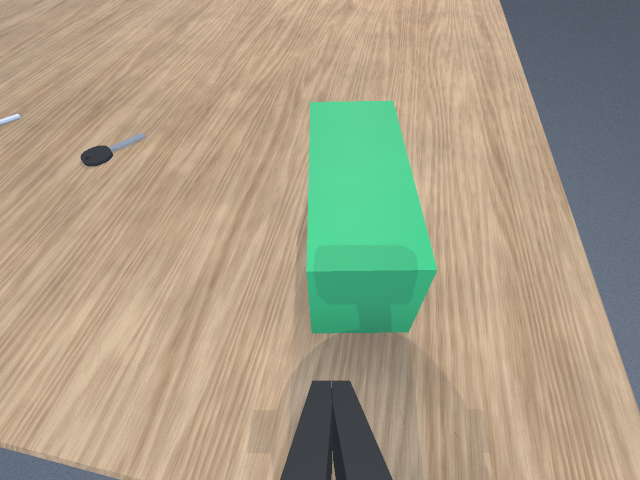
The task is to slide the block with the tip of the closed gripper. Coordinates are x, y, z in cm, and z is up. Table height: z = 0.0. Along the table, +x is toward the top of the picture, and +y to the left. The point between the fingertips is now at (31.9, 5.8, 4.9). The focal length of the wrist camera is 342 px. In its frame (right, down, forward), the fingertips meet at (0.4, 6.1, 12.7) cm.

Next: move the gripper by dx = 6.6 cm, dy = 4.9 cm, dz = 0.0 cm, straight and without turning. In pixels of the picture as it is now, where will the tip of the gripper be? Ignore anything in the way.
(229, 260)

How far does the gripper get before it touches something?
All the way

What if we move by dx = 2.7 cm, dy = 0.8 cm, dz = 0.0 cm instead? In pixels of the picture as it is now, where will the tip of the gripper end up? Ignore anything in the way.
(311, 334)

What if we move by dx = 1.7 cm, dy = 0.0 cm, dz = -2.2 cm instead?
(330, 375)

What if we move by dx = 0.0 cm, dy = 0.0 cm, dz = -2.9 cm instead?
(330, 421)

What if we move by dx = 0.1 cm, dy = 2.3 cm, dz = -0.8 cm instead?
(273, 409)

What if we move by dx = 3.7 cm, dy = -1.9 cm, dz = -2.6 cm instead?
(367, 337)

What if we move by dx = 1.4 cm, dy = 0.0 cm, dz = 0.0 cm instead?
(330, 366)
